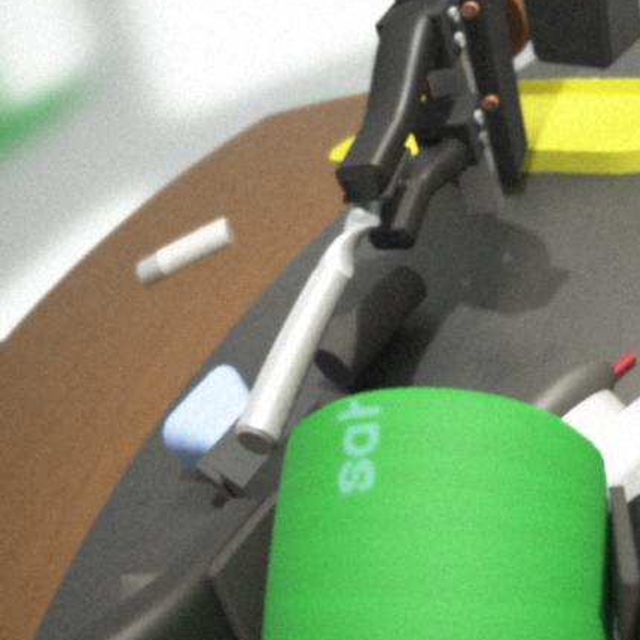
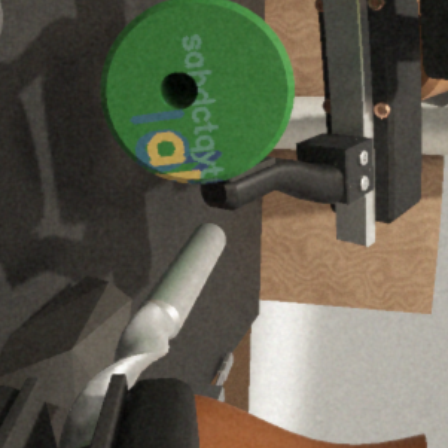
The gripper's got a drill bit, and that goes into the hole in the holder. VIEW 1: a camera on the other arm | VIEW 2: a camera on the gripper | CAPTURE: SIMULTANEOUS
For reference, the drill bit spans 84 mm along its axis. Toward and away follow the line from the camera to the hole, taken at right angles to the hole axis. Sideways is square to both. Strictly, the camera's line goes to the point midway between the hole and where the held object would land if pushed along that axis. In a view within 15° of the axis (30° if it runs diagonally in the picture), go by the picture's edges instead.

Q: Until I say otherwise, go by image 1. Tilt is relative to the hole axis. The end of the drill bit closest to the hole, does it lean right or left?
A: It leans left.
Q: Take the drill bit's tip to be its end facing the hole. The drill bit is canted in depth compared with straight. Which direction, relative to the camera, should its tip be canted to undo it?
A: Away from the camera
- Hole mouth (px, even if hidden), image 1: [459, 471]
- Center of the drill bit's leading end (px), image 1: [254, 443]
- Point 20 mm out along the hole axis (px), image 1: [468, 345]
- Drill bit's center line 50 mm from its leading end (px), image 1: [351, 241]
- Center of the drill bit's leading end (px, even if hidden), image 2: [209, 237]
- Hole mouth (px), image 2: [178, 90]
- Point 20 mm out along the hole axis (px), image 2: [169, 105]
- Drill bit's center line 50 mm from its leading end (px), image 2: [130, 366]
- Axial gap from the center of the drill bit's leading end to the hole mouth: 4.0 mm
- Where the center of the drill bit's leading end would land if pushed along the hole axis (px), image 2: [210, 231]
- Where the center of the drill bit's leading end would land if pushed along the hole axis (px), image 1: [249, 468]
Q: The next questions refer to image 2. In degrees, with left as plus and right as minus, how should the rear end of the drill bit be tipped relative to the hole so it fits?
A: -11°
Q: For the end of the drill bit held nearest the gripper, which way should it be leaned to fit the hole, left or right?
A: right
